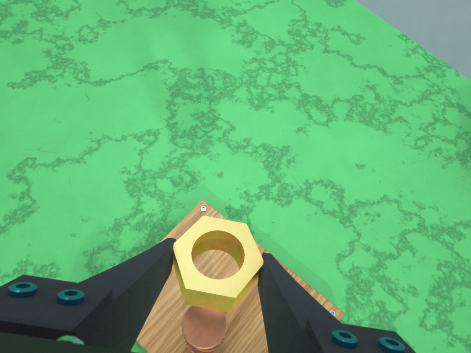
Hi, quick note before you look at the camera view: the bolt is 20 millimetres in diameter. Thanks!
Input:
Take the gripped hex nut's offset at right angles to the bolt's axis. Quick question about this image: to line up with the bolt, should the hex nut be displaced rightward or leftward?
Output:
It should be displaced leftward.

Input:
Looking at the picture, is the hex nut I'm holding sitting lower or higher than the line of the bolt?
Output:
higher

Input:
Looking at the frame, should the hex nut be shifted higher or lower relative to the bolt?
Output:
Lower

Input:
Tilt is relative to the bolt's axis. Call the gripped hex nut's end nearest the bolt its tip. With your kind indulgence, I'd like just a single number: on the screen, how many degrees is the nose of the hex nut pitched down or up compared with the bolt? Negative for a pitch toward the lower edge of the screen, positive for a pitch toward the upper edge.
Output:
-9.0°
